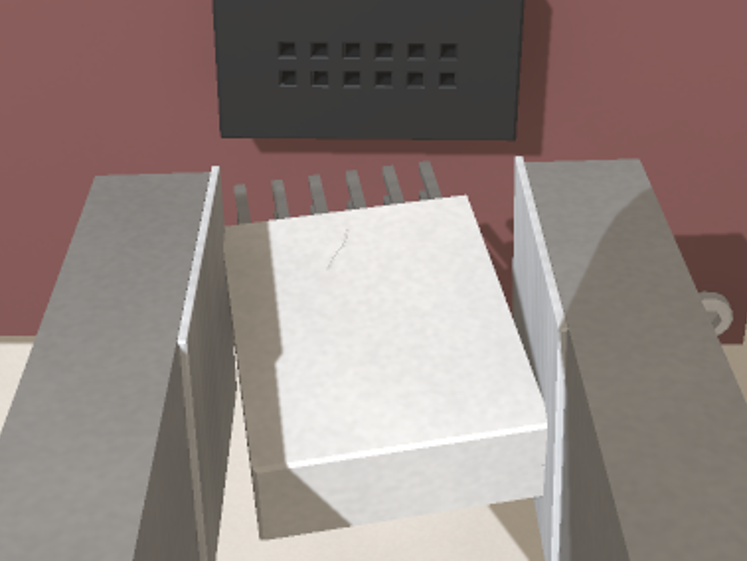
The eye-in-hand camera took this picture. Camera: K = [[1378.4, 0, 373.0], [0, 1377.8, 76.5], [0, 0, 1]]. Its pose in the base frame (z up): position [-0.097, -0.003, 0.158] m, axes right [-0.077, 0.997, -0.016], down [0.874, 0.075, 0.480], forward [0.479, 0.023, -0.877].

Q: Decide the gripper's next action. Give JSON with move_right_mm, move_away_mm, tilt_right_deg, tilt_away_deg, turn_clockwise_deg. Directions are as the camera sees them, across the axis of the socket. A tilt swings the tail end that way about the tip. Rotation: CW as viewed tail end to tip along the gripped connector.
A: {"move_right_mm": 2.7, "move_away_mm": -1.4, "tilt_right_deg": -11, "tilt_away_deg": -4, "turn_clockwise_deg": 2}
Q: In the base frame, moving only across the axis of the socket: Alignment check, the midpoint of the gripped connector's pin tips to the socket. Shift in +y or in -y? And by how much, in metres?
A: +y, 0.0027 m
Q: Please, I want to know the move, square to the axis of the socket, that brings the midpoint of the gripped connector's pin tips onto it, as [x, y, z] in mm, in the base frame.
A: [-1.5, 2.7, 0.0]
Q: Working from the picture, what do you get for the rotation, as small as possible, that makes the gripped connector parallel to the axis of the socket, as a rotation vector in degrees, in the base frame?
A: [11, -4, 0]
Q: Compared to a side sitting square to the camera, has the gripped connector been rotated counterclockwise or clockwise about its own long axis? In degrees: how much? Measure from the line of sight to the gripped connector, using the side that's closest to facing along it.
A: Clockwise, 8°
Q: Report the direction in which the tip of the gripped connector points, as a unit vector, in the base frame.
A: [-0.07, -0.19, -0.98]
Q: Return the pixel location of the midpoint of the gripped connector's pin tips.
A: (333, 191)
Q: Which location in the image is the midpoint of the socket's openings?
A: (367, 65)
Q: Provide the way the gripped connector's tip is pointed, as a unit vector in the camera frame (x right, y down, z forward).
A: [-0.17, -0.54, 0.82]
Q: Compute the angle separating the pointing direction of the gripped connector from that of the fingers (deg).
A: 14°
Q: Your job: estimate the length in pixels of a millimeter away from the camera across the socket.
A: 8.1
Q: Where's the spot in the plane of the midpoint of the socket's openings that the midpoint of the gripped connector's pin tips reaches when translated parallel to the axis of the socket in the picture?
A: (342, 75)
